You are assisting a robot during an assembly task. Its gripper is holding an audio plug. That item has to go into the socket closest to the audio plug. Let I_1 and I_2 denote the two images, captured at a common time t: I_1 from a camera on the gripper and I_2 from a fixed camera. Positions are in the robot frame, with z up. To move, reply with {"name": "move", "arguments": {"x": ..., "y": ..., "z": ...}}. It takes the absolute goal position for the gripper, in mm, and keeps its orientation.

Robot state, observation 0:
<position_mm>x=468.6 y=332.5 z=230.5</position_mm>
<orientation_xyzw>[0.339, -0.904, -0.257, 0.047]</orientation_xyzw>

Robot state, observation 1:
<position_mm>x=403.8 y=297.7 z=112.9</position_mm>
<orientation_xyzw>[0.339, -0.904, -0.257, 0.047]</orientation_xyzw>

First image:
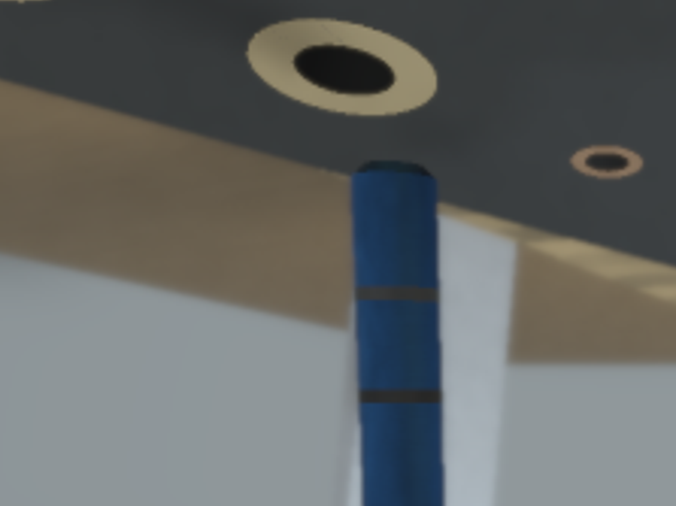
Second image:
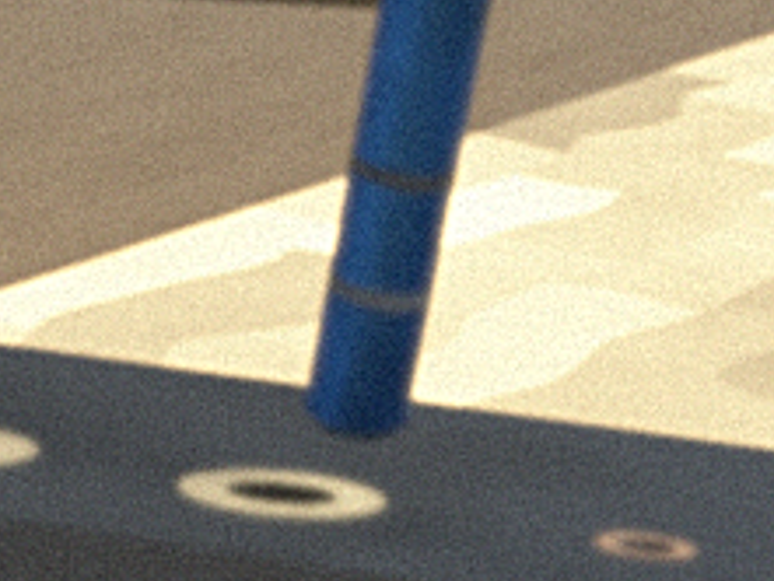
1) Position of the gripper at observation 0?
x=468.6 y=332.5 z=230.5
